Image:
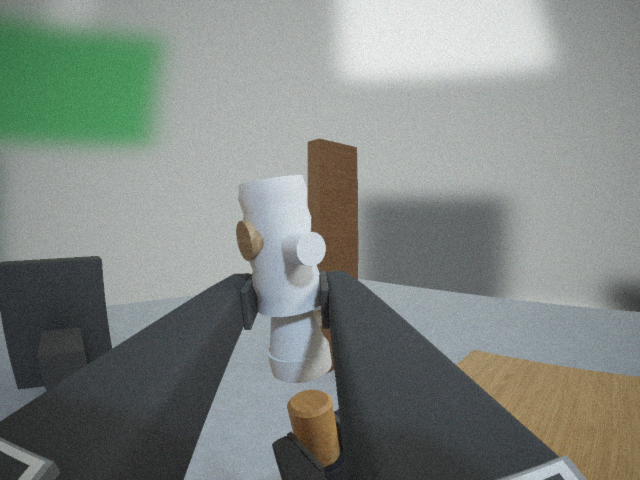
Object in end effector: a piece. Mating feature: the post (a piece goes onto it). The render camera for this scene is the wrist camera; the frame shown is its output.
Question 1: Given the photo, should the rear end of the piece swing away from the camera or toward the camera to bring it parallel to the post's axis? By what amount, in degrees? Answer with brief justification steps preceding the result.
If it were straight, the piece would be seen about 59° from end-on
It's seen about 61° from end-on
Its rear end leans 61 - 59 = 2° away from the camera, so its leading end points toward the camera
Answer: 2 degrees toward

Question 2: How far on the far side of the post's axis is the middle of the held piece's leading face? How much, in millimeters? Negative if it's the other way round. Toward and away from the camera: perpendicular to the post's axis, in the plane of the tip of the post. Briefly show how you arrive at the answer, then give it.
Leading end at (301, 367), post at (309, 400)
Gap along the axis ≈ 11.8 mm
Pushed straight on, it lands at (306, 390)
Its miss has a component of 10.1 px away from the camera
Scale that way ≈ 1.41 px/mm
Offset = 10.1 / 1.41 = 7.2 mm
Answer: 7.2

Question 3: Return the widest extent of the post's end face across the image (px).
38

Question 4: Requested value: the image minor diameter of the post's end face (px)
22

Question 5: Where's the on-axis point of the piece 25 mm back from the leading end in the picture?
(291, 309)

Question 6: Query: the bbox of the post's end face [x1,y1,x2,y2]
[290, 389, 327, 412]

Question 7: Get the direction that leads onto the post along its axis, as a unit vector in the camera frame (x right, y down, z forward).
[0.13, 0.98, 0.17]

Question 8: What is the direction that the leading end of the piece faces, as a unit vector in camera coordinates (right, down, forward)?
[0.14, 0.98, 0.14]

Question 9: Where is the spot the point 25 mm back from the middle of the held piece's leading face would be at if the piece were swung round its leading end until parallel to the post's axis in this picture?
(292, 310)
